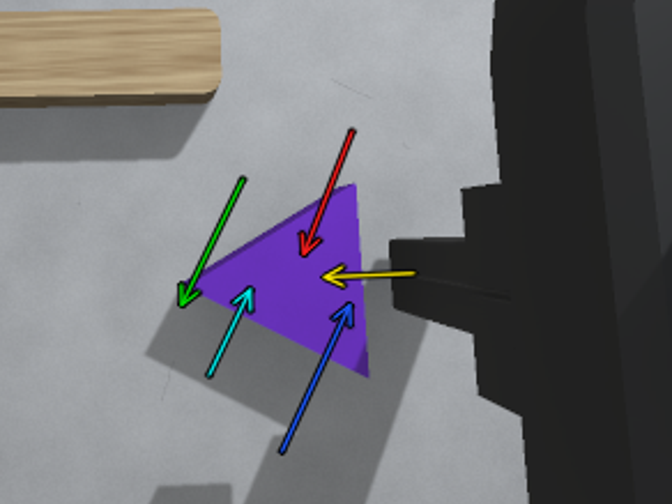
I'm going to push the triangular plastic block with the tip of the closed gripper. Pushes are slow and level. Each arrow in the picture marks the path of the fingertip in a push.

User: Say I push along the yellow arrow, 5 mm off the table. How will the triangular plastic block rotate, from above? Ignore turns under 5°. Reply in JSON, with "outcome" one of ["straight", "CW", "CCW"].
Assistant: {"outcome": "straight"}
